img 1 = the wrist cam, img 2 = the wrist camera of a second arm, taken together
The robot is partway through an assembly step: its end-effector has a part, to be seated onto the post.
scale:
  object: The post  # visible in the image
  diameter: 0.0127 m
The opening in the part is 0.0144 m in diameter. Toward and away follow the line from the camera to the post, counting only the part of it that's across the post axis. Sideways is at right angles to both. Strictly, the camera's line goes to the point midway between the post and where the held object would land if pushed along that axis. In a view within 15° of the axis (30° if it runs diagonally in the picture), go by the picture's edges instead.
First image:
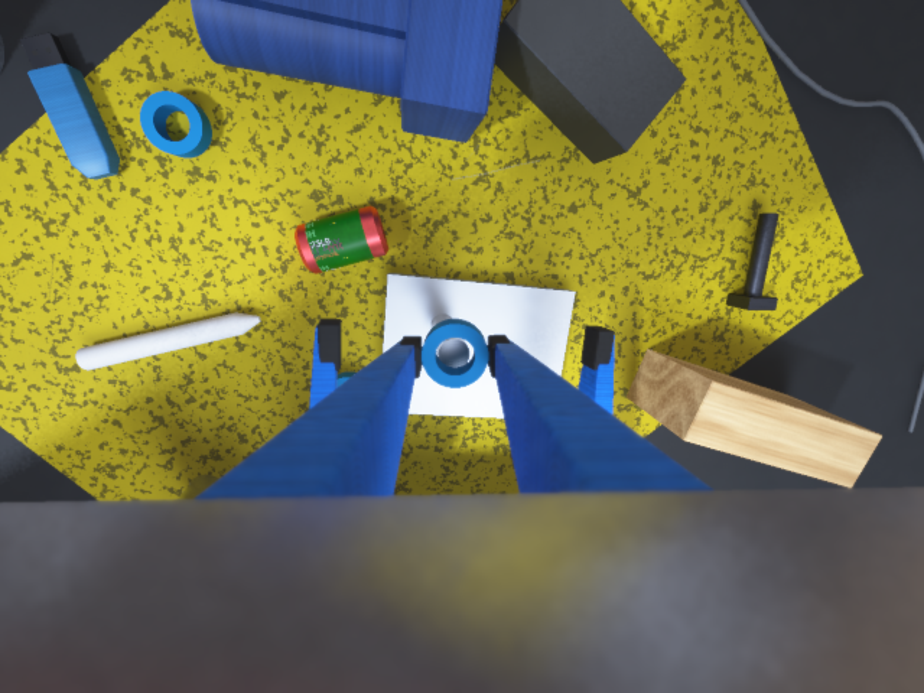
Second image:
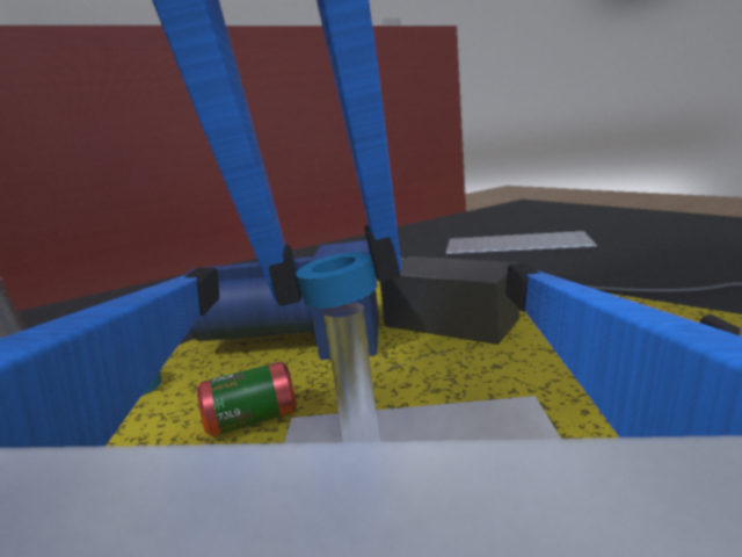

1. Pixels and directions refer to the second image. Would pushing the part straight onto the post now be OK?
No. Swing the part's rear end 6.2° right, pivoting on its leading end. Move the part 3.3 mm closer to the camera. Then slide it straight on.
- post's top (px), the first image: (454, 354)
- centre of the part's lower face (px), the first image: (455, 349)
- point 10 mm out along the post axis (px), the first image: (457, 361)
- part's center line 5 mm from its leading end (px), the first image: (455, 353)
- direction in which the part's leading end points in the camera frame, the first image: [-0.02, -0.27, 0.96]
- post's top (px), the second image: (343, 309)
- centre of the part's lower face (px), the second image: (340, 292)
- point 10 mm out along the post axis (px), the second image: (339, 279)
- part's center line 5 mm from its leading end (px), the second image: (337, 278)
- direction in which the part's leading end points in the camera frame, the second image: [0.22, 0.93, 0.30]
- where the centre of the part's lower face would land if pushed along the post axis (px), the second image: (342, 306)
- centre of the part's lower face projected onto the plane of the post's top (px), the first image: (453, 346)
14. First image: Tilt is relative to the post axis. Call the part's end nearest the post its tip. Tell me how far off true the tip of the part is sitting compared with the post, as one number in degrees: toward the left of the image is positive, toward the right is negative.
-5.9°
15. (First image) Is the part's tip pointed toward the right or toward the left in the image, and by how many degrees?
Toward the right, 5.9°
